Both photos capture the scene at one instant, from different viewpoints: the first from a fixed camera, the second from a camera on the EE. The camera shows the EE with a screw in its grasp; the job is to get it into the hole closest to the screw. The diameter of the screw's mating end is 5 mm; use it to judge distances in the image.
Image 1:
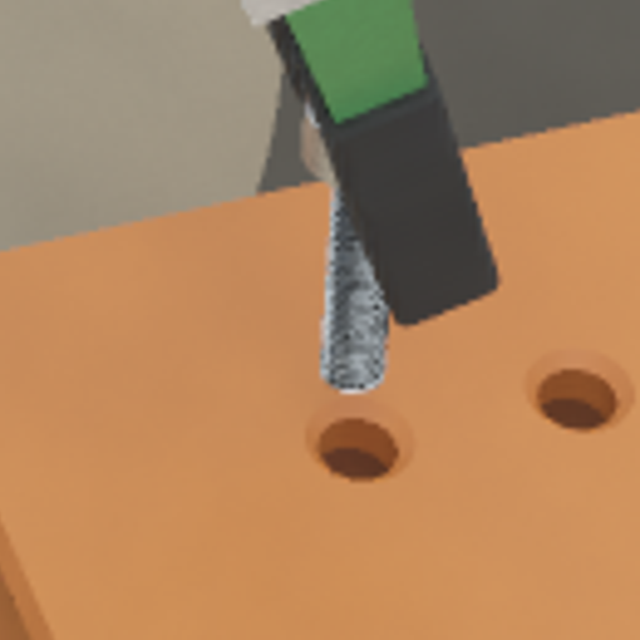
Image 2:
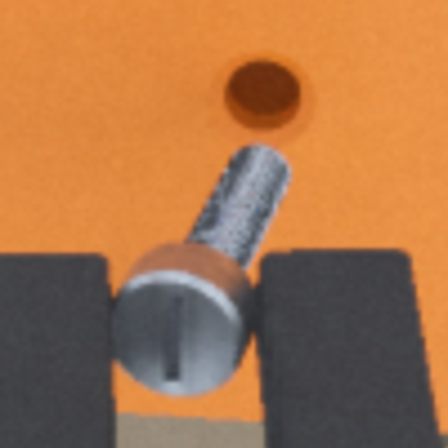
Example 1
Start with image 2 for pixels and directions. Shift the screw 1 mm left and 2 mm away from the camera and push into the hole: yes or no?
No. That move goes the wrong way. Swing the screw's rear end 9° right and 2° towards the camera, pivoting on its tip. Move the screw 1 mm left and 2 mm towards the camera. Then guide it straight in.
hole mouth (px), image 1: (360, 439)
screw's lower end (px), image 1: (352, 373)
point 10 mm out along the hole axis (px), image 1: (378, 356)
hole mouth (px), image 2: (262, 101)
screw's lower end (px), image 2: (259, 172)
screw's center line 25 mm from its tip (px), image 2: (179, 325)
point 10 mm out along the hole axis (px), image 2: (254, 150)
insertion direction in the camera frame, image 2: [0.14, -0.46, 0.88]
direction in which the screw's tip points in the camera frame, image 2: [0.29, -0.47, 0.83]
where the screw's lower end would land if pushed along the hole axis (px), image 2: (265, 127)
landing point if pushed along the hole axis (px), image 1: (335, 449)
